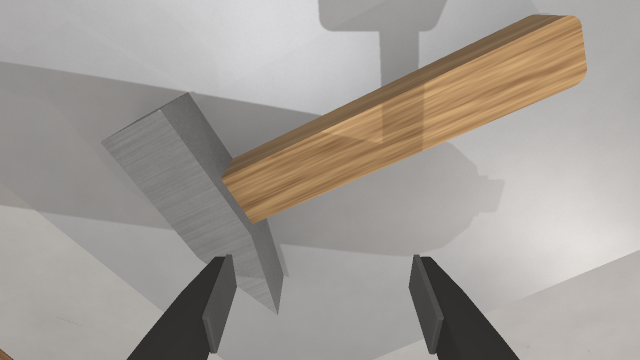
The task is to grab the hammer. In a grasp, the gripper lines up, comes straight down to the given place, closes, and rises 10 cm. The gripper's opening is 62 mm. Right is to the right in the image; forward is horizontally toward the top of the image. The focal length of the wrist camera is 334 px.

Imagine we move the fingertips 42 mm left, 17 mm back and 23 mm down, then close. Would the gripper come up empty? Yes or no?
Yes

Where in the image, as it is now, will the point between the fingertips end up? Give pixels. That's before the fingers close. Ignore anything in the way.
(226, 262)

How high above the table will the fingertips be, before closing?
36 mm

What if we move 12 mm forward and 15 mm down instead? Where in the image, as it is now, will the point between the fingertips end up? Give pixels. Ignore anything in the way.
(322, 218)

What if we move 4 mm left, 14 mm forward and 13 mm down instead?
(311, 216)

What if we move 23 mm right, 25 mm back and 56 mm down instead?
(365, 233)

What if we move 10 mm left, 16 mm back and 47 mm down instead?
(301, 229)

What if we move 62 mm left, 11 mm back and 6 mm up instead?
(146, 305)

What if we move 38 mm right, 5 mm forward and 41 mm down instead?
(406, 198)

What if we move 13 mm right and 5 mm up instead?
(359, 280)
